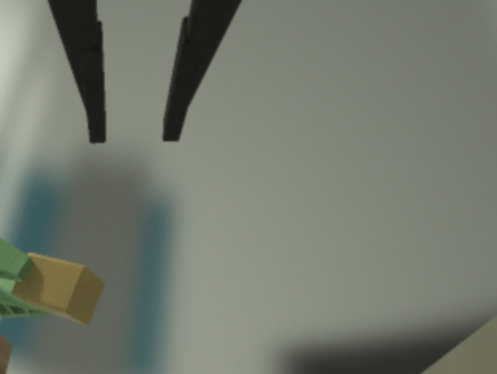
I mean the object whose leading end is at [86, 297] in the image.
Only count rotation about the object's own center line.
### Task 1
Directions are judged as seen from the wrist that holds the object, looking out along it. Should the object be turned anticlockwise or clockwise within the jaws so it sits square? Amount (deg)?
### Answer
14.0° anticlockwise
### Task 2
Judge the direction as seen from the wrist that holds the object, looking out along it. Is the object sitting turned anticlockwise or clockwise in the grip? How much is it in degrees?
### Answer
14.0° clockwise
